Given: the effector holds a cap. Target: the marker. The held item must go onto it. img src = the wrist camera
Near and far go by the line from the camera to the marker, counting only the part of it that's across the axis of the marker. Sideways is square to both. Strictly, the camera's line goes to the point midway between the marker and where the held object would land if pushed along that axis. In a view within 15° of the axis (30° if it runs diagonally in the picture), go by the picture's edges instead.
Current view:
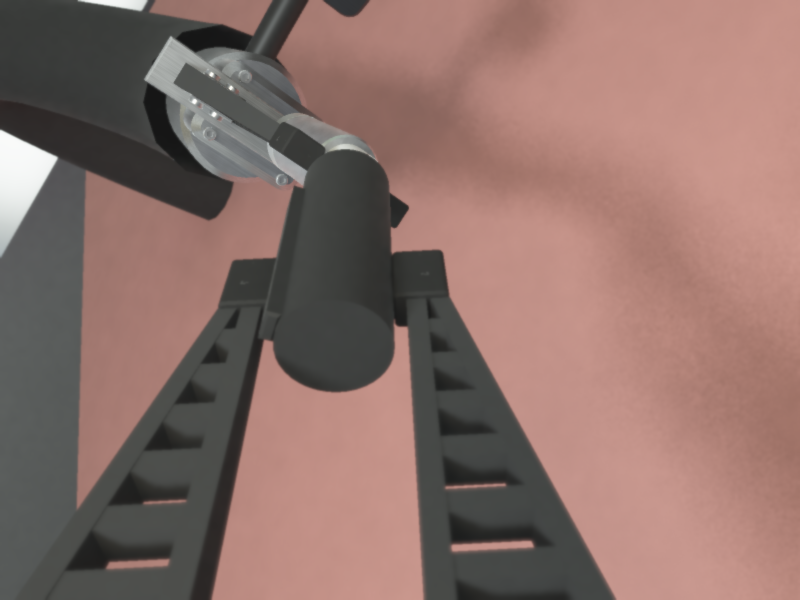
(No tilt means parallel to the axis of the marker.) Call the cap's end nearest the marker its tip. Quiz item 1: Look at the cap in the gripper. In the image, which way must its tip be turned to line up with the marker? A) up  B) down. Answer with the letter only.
B
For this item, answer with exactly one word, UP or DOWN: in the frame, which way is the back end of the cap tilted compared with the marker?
DOWN
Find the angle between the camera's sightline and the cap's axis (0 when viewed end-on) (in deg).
27.1°
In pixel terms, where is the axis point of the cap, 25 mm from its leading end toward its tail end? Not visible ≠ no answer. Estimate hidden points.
[342, 244]
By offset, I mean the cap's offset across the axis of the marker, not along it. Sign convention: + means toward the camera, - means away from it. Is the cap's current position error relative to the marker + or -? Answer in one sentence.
The error is +.
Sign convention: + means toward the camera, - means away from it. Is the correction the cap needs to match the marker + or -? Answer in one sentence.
The correction is -.
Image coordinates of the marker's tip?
[368, 185]
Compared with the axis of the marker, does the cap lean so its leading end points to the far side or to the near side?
far side
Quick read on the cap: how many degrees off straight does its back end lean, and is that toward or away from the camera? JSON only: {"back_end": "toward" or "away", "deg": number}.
{"back_end": "toward", "deg": 10.6}
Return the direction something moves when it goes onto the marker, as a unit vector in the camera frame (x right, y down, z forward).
[-0.40, -0.35, 0.85]
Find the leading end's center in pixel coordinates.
[346, 188]
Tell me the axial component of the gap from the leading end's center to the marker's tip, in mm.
10 mm
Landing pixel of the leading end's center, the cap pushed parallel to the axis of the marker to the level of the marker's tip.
[333, 179]
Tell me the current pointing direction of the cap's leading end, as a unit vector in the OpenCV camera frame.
[-0.03, -0.59, 0.81]
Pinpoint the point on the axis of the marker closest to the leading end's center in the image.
[383, 194]
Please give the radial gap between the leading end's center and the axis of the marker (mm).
10 mm
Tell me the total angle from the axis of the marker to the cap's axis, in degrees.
25.8°
